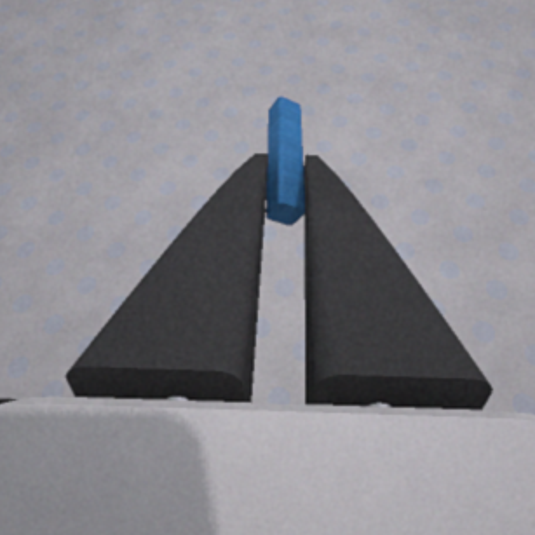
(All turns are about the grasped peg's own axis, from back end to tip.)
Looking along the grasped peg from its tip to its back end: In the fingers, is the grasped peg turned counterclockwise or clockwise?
counterclockwise
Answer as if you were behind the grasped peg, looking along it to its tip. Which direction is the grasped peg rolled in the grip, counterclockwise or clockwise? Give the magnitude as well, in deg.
clockwise, 30 degrees
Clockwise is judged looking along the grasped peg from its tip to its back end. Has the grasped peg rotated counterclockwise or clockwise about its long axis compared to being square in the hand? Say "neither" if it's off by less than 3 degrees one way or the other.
counterclockwise
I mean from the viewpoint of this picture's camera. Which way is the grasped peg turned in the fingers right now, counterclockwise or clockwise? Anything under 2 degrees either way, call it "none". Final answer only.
clockwise
